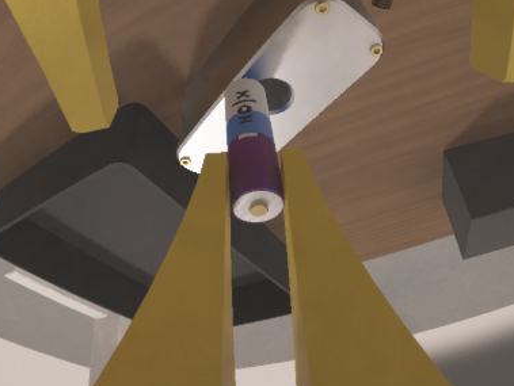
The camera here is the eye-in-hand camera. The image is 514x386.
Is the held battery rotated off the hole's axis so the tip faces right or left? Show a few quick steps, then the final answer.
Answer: Tip at [244, 94]
50 mm back along its center line: [258, 207]
If it were straight, that would be at [250, 213]
The difference has a component of 9.1 px right
At about 3.84 px/mm, that's 9.1 / 3.84 = 2.4 mm
Its rear end leans asin(2.4 / 50) = 3° that way, so its tip points left
Answer: left
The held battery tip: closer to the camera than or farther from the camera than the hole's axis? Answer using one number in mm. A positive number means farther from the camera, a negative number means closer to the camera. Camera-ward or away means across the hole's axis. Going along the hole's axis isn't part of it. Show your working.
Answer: Tip at [244, 94], hole at [270, 97]
Gap along the axis ≈ 0.6 mm
Pushed straight in, it lands at [244, 93]
Its miss has a component of 5.8 px closer to the camera
Scale that way ≈ 2.2 px/mm
Offset = 5.8 / 2.2 = 2.6 mm
Answer: -2.6
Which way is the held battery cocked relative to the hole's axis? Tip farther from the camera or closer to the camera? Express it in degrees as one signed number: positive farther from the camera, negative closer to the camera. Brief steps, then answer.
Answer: Tip at [244, 94]
50 mm back along its center line: [258, 207]
If it were straight, that would be at [250, 213]
The difference has a component of 5.6 px closer to the camera
At about 2.18 px/mm, that's 5.6 / 2.18 = 2.6 mm
Its rear end leans asin(2.6 / 50) = 3° that way, so its tip points farther from the camera
Answer: 3
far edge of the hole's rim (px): [271, 112]
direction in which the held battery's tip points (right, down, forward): [-0.10, -0.78, 0.61]
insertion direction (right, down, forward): [-0.06, -0.82, 0.57]
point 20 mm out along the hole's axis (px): [275, 136]
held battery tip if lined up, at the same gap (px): [271, 98]
